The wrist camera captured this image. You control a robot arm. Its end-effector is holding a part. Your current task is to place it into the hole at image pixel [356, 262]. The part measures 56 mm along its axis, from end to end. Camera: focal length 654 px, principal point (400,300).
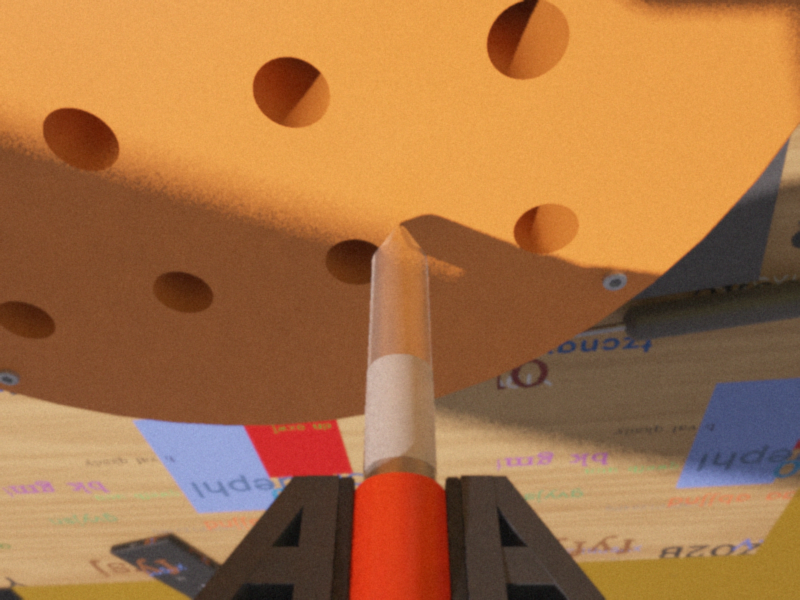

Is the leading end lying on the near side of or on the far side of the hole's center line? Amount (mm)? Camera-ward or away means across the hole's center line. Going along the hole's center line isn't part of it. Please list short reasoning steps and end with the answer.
Leading end at (400,230), hole at (356,262)
Gap along the axis ≈ 1.8 mm
Pushed straight in, it lands at (400,223)
Its miss has a component of 40.8 px to the near side
Scale that way ≈ 4.76 px/mm
Offset = 40.8 / 4.76 = 8.6 mm
Answer: near side, 8.6 mm

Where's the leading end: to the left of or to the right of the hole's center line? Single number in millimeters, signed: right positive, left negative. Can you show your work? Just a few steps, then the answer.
Leading end at (400,230), hole at (356,262)
Gap along the axis ≈ 1.8 mm
Pushed straight in, it lands at (400,223)
Its miss has a component of 42.4 px right
Scale that way ≈ 6.27 px/mm
Offset = 42.4 / 6.27 = 6.8 mm
Answer: 6.8

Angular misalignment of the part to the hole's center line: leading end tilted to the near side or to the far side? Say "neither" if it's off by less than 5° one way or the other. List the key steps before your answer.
Leading end at (400,230)
50 mm back along its center line: (400,552)
If it were straight, that would be at (400,552)
The difference has a component of 0.0 px to the near side
At about 4.24 px/mm, that's 0.0 / 4.24 = 0.0 mm
Its back end leans asin(0.0 / 50) = 0° that way
Answer: neither

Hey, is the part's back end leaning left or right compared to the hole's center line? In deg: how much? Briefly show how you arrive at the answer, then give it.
Leading end at (400,230)
50 mm back along its center line: (400,552)
If it were straight, that would be at (400,552)
The difference has a component of 0.0 px right
At about 10.01 px/mm, that's 0.0 / 10.01 = 0.0 mm
Its back end leans asin(0.0 / 50) = 0° that way
Answer: 0°

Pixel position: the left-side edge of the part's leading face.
(393,230)

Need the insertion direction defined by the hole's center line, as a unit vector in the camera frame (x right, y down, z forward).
[0.00, -0.72, 0.70]

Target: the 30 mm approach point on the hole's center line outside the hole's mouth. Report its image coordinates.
(345,416)

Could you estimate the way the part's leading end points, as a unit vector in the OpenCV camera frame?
[0.00, -0.72, 0.70]

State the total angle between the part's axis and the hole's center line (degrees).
0°
